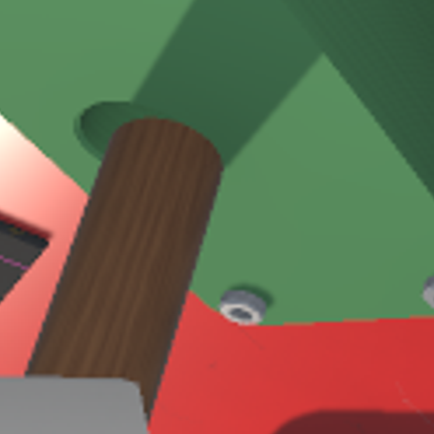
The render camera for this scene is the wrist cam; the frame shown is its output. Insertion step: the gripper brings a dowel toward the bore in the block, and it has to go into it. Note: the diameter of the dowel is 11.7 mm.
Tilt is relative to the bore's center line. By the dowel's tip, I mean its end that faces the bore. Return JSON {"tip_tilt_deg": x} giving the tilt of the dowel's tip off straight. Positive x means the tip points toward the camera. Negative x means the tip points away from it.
{"tip_tilt_deg": -10}

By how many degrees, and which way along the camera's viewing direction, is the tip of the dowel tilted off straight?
10° away from the camera

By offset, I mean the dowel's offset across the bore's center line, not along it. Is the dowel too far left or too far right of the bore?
right
